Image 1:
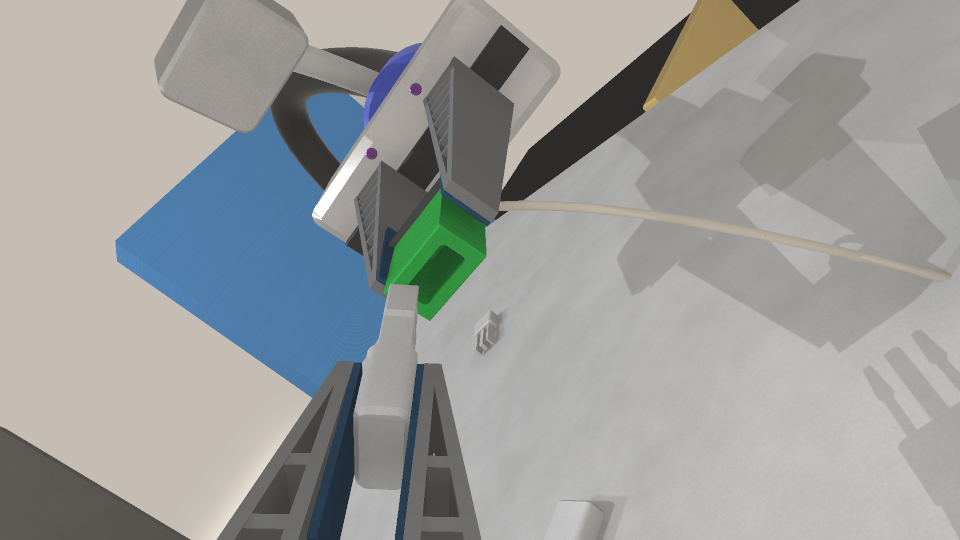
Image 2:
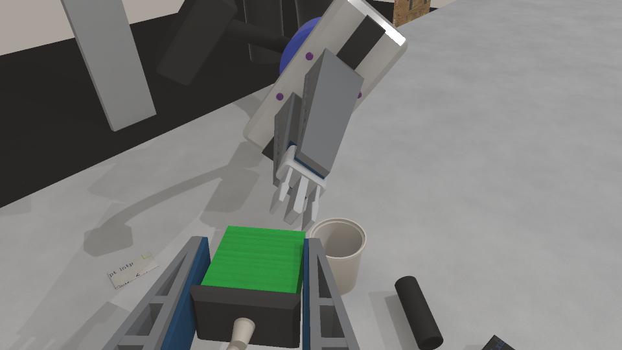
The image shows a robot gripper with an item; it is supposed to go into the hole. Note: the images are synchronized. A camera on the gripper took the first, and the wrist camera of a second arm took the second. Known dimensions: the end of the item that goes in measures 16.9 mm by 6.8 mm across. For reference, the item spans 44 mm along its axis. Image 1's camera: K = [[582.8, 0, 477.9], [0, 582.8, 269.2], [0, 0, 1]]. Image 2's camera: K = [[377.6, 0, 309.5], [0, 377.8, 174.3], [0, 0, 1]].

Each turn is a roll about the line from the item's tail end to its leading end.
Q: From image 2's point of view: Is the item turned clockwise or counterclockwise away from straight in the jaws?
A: counterclockwise
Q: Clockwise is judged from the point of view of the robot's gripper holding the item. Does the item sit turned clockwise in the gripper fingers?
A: yes
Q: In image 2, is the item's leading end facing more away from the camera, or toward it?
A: toward
